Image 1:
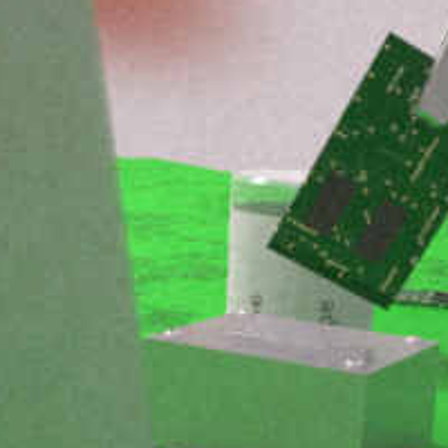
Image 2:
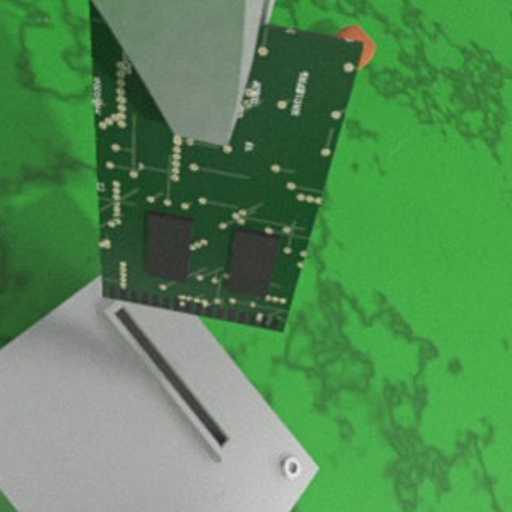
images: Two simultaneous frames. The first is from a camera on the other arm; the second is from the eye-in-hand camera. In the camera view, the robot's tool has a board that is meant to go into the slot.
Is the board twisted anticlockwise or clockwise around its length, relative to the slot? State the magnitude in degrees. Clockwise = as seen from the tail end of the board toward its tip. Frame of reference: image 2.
29° anticlockwise
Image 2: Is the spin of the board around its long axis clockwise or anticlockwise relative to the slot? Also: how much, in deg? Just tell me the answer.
29° anticlockwise
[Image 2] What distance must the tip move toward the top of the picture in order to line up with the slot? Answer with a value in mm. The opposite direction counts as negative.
-8.9
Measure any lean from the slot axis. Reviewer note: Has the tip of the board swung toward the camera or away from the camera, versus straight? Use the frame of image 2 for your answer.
The tip has swung 8° away from the camera.
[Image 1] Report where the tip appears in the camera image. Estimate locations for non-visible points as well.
(327, 279)
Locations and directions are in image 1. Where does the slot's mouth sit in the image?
(300, 339)
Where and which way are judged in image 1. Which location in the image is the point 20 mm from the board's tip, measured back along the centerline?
(367, 212)
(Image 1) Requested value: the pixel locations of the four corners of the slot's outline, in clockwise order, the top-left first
(239, 330), (243, 329), (363, 349), (359, 350)
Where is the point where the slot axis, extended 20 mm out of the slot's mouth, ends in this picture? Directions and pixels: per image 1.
(304, 261)
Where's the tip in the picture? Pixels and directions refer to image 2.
(193, 312)
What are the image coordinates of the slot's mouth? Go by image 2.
(171, 375)
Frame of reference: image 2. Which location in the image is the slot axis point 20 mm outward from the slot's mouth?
(216, 355)
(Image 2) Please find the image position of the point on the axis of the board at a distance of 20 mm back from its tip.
(201, 238)
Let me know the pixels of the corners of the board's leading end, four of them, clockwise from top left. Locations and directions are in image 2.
(105, 291), (284, 326), (283, 333), (102, 297)
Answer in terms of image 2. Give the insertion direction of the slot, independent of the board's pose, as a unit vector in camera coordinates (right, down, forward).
[-0.50, 0.42, 0.76]
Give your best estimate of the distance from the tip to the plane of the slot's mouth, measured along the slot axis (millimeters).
17.1
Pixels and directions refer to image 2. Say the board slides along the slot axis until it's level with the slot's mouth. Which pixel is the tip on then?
(158, 333)
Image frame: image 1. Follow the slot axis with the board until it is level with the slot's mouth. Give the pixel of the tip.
(323, 346)
